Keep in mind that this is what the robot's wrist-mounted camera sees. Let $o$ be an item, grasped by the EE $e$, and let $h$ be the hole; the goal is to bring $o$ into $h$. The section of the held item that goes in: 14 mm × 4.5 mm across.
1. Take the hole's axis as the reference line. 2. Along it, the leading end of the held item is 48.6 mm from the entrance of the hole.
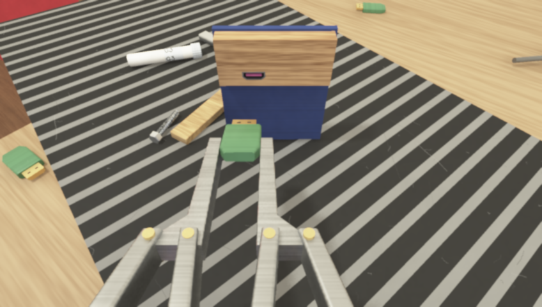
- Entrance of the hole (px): [253, 75]
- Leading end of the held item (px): [244, 122]
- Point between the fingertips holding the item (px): [241, 145]
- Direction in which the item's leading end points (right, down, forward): [-0.01, -0.51, 0.86]
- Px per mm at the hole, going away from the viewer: 1.2
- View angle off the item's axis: 25°
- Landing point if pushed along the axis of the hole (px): [248, 75]
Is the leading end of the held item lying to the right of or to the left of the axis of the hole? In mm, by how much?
Left, 3.8 mm
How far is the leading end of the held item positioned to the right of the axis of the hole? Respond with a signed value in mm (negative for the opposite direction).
-3.8
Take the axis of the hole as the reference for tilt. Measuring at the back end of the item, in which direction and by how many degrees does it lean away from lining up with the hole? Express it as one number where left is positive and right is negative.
+2°
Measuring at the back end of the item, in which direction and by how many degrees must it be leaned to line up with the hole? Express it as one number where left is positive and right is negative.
-2°
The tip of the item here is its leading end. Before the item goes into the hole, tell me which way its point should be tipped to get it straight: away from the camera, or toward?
Toward
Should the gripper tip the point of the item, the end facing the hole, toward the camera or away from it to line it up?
Toward the camera
